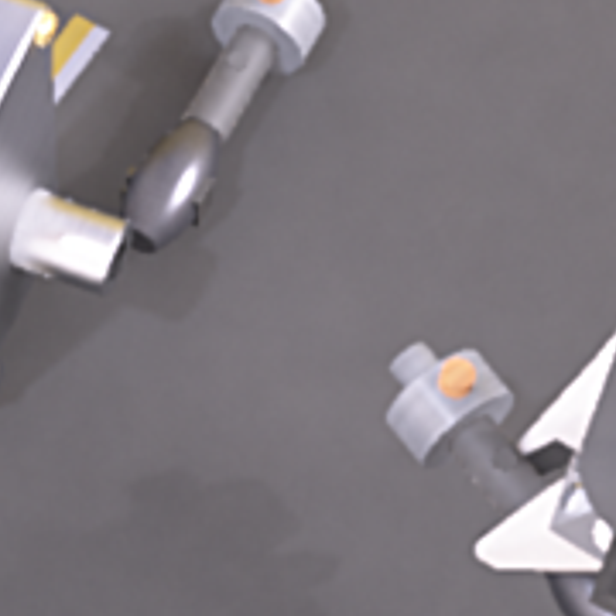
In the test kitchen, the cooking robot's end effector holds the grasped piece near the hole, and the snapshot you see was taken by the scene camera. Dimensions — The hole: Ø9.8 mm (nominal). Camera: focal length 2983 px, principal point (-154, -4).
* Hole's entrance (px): (118, 259)
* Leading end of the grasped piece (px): (407, 357)
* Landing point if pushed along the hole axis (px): (121, 255)
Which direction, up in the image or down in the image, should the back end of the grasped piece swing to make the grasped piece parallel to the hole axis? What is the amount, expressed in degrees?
30° up
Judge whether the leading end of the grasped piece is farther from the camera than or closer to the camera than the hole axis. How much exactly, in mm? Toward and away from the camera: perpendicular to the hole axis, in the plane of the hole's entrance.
Can't tell exactly from this view: probably between 11 mm closer and 6 mm farther. A closer look or another angle would help.
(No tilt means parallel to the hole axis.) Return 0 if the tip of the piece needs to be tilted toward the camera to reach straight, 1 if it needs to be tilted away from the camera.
0
